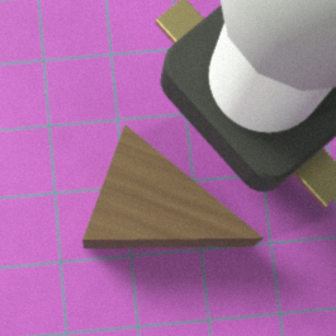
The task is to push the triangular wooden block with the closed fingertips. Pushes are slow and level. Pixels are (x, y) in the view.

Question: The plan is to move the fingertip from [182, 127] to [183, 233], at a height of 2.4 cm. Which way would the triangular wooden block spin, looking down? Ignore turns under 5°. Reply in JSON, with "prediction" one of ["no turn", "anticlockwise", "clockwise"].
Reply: {"prediction": "clockwise"}
